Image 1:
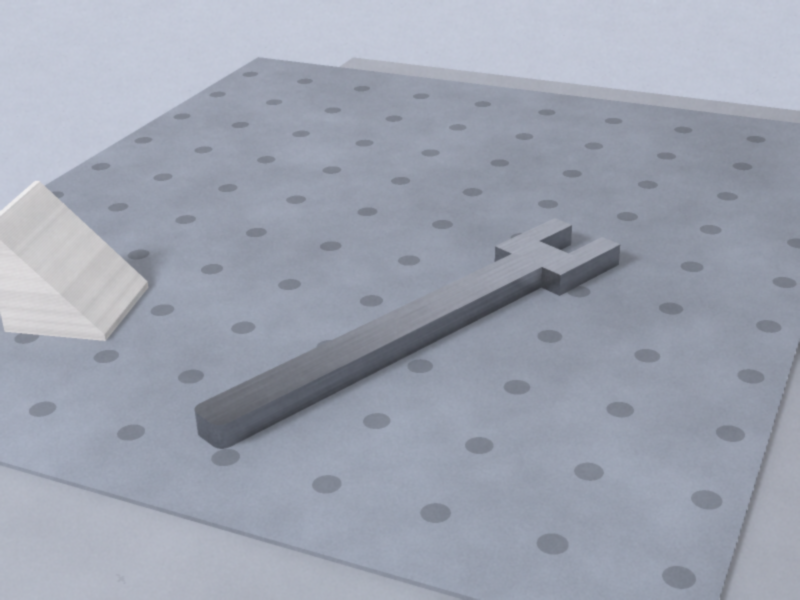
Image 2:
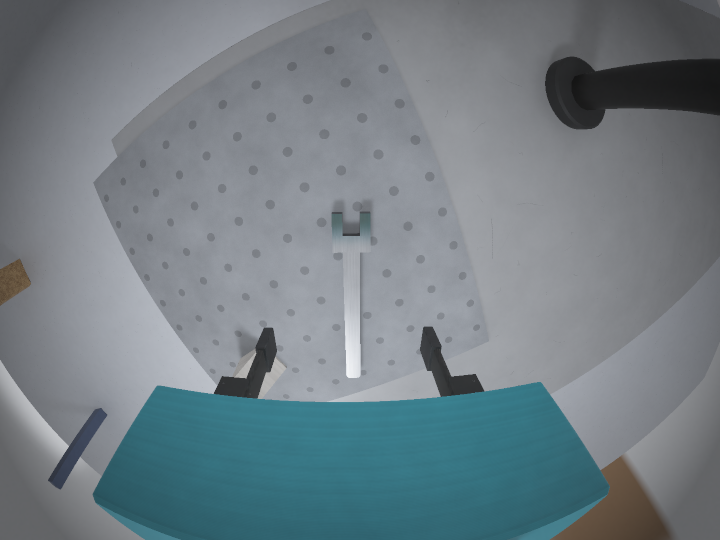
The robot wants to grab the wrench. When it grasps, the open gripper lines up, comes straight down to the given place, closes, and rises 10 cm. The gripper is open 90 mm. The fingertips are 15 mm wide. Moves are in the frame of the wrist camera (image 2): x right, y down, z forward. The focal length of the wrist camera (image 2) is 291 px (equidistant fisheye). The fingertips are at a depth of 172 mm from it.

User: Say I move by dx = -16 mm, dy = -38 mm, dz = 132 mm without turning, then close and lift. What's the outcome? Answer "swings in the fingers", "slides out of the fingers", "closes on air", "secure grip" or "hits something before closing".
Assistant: secure grip

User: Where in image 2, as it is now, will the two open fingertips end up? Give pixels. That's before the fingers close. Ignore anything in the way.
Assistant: (296, 274) and (381, 273)
